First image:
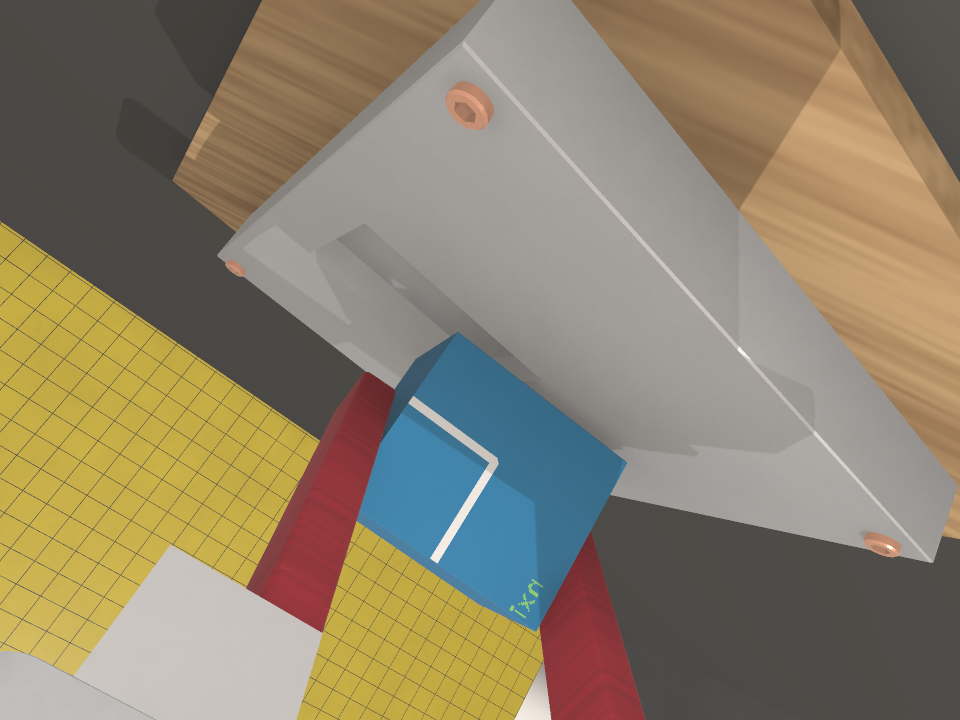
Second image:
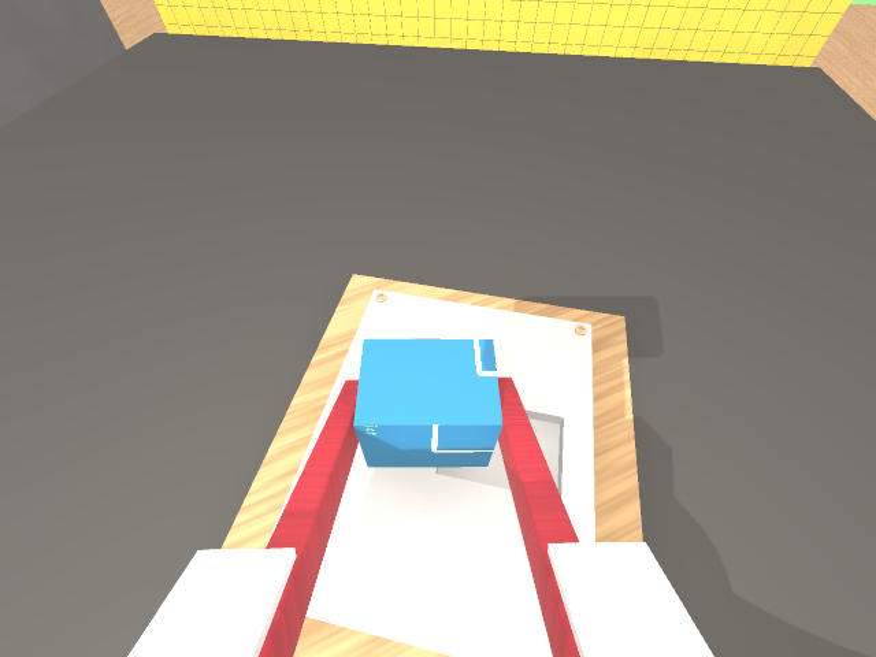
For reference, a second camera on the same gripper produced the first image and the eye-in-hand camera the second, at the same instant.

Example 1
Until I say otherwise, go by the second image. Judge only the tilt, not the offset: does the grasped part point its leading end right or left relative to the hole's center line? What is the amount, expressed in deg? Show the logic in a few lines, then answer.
Leading end at x=427, y=427
30 mm back along its center line: x=428, y=391
If it were straight, that would be at x=426, y=390
The difference has a component of 2.5 px right
At about 2.93 px/mm, that's 2.5 / 2.93 = 0.9 mm
Its tail end leans asin(0.9 / 30) = 2° that way, so its leading end points left
=> left, 2°
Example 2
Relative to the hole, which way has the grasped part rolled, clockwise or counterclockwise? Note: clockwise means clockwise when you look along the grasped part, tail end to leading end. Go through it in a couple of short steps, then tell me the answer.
Across its leading end, its midline runs from x=371, y=427 to x=484, y=427
Matched to the hole, that would run from x=373, y=415 to x=483, y=439
So it's rolled about 13° counterclockwise
=> counterclockwise
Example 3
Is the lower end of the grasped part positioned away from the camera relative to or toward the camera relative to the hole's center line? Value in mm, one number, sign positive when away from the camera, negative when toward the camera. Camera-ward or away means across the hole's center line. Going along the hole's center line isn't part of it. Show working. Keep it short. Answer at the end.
The second image: leading end at x=427, y=427, hole at x=502, y=444
The first image: leading end at x=514, y=407, hole at x=420, y=315
Let g be the gap along the axis, d the offset away from the second image's camera, and s the offset to the right in the second image
s ≈ -30.0 mm
In the second image it looks -4.2 mm out along the axis: 0.39 g + 0.9 d + 0.21 s = -4.2
In the first image it looks 5.1 mm out along the axis: 0.94 g + 0.32 d - 0.09 s = 5.1
Solving: g = 2.1 mm, d = 1.4 mm
=> 1.4
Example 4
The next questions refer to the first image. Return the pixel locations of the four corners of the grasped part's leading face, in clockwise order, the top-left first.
x=415, y=358, x=457, y=331, x=627, y=462, x=558, y=465
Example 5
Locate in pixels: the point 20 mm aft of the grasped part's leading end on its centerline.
x=467, y=482
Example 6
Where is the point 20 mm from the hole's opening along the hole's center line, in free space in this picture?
x=367, y=394
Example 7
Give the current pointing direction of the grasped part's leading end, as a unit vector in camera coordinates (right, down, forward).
[0.52, -0.78, 0.34]
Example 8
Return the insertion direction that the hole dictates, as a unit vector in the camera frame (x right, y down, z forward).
[0.50, -0.80, 0.32]
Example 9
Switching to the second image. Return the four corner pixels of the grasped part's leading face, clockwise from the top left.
x=374, y=391, x=480, y=391, x=487, y=467, x=367, y=467
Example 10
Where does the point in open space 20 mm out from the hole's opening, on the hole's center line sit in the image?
x=509, y=422
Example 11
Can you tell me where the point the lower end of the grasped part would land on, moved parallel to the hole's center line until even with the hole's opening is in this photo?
x=428, y=429
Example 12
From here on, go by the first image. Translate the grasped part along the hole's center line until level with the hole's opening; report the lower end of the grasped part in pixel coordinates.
x=519, y=398
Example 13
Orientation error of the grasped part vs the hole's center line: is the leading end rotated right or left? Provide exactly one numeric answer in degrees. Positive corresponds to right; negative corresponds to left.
1
